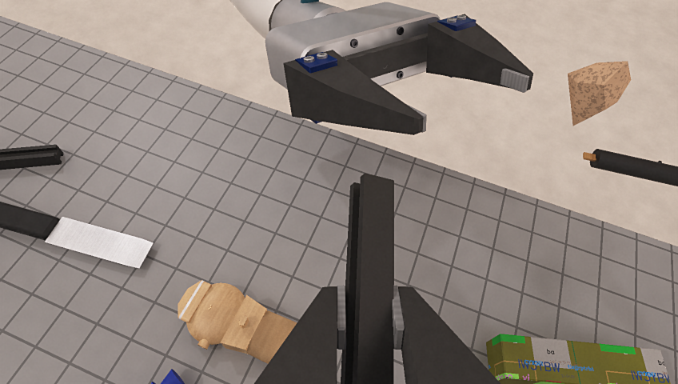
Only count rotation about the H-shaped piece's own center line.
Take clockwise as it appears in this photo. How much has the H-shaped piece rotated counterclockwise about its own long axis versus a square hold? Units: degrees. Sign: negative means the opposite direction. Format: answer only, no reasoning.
-23
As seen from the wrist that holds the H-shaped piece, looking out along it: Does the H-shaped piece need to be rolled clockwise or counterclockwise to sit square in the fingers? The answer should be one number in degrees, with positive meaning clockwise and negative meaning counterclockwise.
-23
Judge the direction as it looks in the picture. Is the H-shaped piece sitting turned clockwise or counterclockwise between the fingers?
Clockwise
